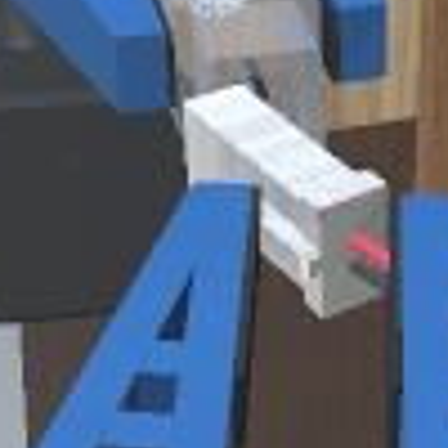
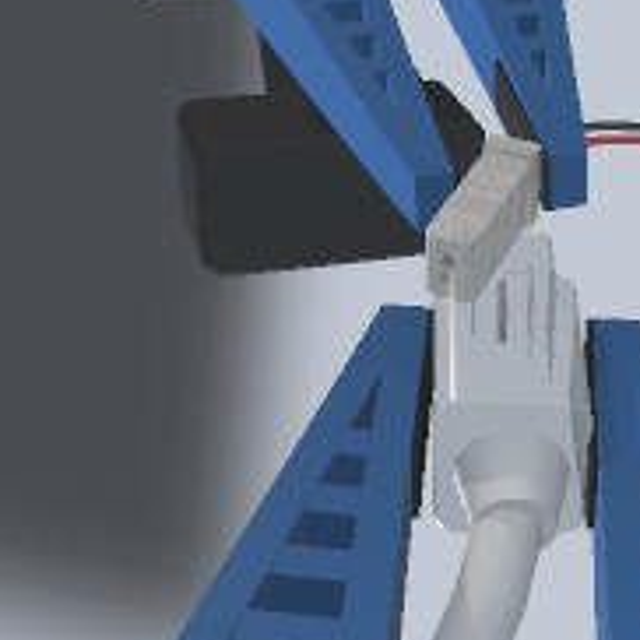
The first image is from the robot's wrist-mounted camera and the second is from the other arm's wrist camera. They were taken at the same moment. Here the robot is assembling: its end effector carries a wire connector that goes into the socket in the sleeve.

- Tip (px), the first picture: (212,134)
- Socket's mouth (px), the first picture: (267,118)
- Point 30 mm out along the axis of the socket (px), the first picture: (367,370)
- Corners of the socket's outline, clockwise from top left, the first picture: (231,78), (298,71), (302,157), (237,165)
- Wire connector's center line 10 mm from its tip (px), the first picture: (293,201)
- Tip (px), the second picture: (447,270)
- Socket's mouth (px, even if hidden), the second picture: (500,282)
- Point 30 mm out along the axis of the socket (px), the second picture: (493,110)
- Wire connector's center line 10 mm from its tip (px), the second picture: (488,212)
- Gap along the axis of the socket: 3 mm
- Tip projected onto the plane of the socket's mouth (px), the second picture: (447,293)
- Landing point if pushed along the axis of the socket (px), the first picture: (204,109)

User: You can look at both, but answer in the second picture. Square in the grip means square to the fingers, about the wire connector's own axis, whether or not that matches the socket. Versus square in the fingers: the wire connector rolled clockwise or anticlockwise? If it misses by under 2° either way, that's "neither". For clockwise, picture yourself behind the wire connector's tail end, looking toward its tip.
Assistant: Anticlockwise

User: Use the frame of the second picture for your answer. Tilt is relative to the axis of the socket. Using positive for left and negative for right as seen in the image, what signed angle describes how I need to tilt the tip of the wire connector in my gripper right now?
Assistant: -22°

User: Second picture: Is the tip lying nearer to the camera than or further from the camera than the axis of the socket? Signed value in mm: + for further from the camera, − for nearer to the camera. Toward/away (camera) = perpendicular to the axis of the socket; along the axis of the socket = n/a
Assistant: 1

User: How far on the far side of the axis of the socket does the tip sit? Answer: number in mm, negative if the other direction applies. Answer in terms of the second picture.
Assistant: 1

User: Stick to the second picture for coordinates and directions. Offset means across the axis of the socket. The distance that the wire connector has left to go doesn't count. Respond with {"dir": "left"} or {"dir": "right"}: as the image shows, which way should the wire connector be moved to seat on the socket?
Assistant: {"dir": "right"}

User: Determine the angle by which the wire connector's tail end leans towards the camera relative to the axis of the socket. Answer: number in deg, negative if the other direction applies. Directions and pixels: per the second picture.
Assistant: 0
